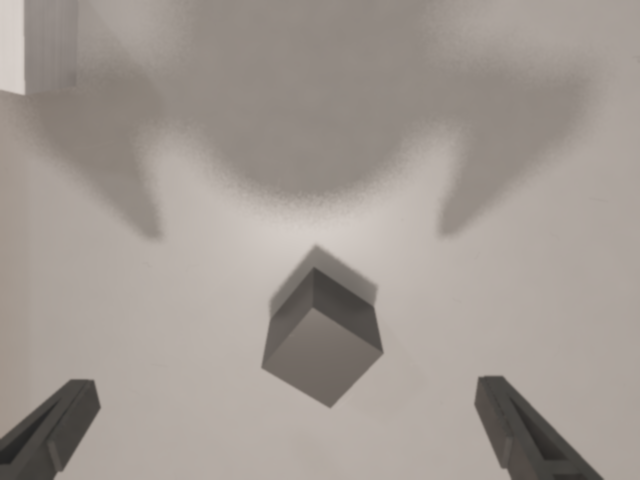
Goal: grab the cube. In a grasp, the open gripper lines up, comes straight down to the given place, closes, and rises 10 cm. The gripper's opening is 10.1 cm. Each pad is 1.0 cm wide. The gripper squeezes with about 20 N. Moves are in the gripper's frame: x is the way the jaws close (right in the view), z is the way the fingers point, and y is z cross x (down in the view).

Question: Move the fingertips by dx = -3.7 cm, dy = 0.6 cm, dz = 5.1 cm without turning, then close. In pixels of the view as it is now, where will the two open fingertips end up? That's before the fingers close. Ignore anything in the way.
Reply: (61, 311) and (331, 309)

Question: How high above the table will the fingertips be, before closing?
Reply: 1.5 cm

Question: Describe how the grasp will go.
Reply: A finger hits the cube on the way in.

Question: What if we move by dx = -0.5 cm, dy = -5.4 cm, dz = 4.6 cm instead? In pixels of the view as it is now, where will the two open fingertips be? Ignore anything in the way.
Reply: (112, 156) and (434, 152)

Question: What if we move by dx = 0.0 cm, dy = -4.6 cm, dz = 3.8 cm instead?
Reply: (123, 189) and (455, 185)

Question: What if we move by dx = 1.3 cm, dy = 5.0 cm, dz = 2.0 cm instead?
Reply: (188, 466) and (478, 464)

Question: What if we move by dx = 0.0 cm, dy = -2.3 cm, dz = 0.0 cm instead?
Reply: (80, 321) and (486, 317)
